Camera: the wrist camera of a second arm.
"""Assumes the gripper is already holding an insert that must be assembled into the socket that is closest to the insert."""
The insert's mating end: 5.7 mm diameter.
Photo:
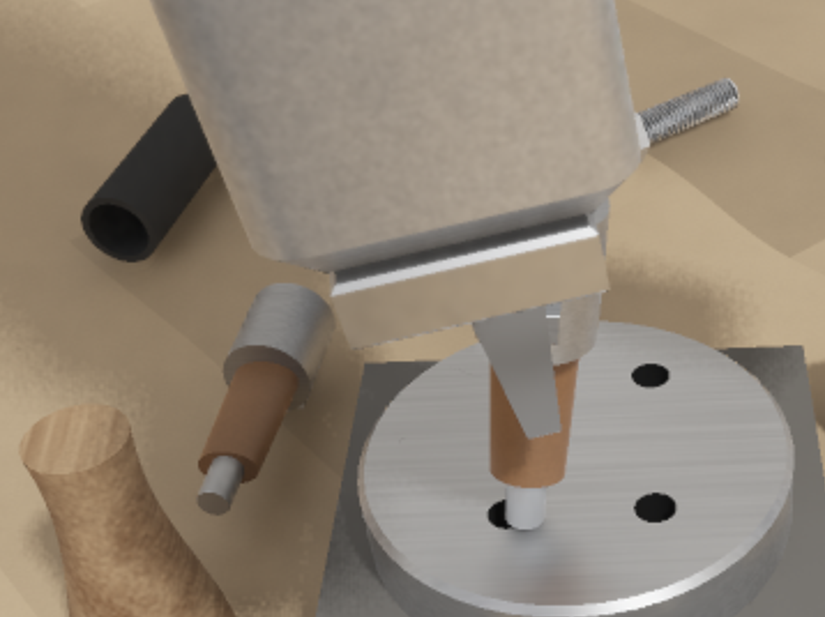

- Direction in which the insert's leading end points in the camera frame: [-0.11, 0.76, 0.64]
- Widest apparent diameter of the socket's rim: 43 px
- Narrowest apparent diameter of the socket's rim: 30 px
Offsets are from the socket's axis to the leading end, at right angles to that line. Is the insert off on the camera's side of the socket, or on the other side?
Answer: the camera's side
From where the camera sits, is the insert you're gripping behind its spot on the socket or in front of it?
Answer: In front
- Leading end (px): (524, 517)
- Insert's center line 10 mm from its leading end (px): (528, 464)
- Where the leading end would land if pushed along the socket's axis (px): (525, 520)
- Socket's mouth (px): (508, 513)
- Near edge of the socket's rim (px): (510, 528)
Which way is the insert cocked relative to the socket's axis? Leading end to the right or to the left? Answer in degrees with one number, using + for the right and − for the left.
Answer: -8
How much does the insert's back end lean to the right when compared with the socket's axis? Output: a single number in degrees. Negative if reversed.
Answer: 8
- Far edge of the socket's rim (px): (506, 499)
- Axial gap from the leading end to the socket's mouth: 0.7 mm
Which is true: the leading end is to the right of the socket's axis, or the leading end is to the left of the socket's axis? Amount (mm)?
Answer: Right, 2.2 mm
